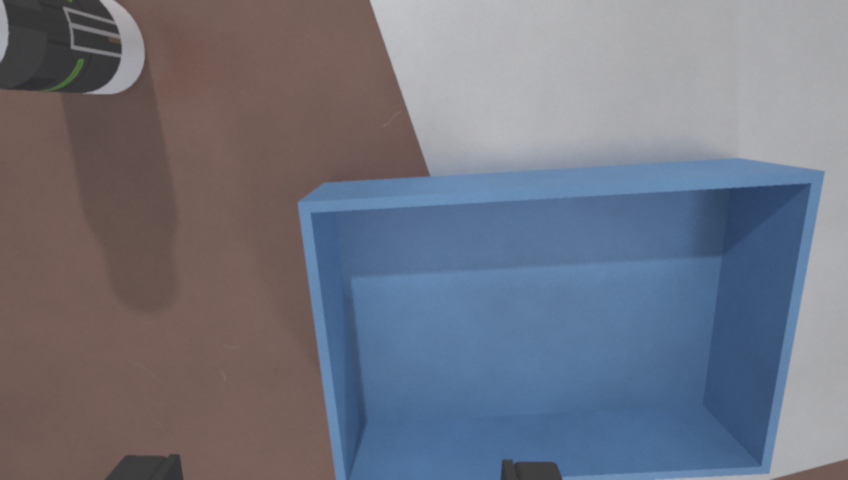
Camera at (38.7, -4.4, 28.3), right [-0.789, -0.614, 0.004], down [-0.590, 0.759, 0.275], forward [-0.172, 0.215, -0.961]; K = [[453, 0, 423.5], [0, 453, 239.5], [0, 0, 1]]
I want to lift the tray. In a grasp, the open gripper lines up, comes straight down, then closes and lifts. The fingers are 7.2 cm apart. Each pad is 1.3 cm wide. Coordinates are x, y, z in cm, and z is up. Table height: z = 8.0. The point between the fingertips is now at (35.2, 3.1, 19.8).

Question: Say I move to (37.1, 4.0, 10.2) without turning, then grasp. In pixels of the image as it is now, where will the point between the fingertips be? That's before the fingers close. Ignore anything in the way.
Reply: (331, 294)

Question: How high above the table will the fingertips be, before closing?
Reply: 2.2 cm

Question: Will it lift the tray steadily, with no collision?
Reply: Yes.

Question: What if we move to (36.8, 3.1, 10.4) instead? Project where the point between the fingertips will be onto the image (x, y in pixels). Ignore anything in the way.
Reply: (347, 284)

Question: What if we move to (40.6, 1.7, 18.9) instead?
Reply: (182, 280)
